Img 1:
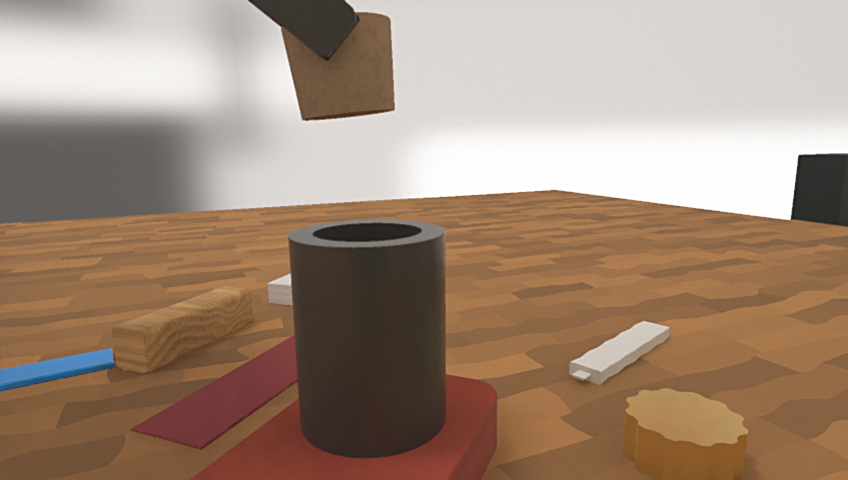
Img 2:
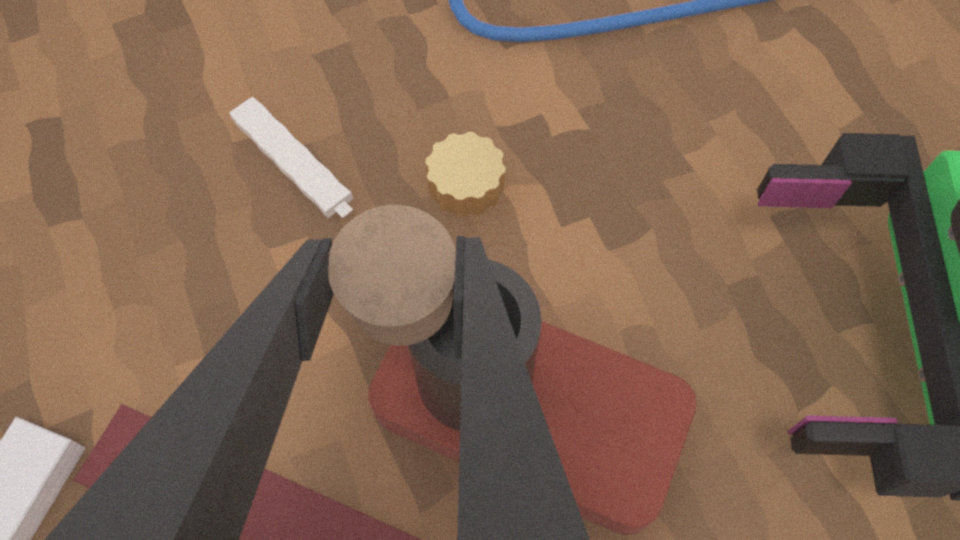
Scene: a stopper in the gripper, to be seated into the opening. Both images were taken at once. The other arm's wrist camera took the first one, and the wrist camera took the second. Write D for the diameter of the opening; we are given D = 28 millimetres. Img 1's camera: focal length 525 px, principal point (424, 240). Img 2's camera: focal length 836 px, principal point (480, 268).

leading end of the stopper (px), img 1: (348, 115)
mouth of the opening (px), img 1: (367, 231)
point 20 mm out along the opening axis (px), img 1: (365, 152)
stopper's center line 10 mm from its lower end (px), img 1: (343, 78)
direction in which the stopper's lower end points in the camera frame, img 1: [0.11, 0.97, 0.20]
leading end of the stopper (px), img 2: (401, 296)
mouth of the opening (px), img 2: (472, 319)
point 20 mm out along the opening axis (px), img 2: (471, 291)
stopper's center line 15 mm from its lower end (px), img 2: (396, 276)
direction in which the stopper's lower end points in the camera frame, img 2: [0.00, 0.34, 0.94]
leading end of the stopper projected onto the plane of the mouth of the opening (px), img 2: (411, 338)
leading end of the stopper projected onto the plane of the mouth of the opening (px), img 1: (353, 221)
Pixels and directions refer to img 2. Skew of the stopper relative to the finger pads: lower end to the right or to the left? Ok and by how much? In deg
0°
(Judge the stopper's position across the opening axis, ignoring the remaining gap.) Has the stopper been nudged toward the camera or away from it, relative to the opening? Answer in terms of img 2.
Toward it
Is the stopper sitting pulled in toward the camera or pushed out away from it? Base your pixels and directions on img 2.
Pulled in toward the camera, 3.3 mm.
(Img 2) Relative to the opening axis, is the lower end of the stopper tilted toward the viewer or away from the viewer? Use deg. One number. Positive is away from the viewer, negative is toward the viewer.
6
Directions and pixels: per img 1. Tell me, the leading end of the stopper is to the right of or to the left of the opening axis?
left
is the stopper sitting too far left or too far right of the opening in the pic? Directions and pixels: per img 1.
too far left
